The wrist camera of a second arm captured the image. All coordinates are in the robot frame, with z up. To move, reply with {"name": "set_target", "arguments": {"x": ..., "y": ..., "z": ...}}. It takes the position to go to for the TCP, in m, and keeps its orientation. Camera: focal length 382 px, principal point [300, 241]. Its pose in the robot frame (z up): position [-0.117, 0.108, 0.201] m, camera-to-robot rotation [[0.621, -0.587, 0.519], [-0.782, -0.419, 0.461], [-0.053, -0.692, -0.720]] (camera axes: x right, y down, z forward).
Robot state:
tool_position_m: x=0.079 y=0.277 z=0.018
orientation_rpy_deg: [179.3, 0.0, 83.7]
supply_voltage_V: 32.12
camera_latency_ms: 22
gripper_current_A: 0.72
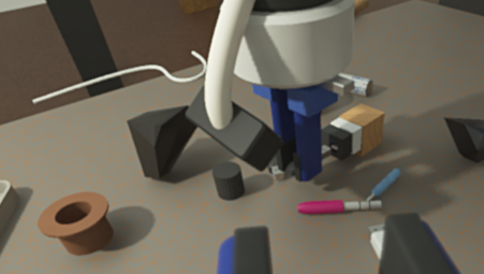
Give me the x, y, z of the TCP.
x=0.079 y=0.277 z=0.018

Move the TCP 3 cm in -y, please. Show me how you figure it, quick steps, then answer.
Now at x=0.079 y=0.277 z=0.018
Move by x=0.000 y=-0.030 z=0.000
x: 0.079 + 0.000 = 0.079
y: 0.277 - 0.030 = 0.247
z: 0.018 + 0.000 = 0.018
Answer: {"name": "set_target", "arguments": {"x": 0.079, "y": 0.247, "z": 0.018}}
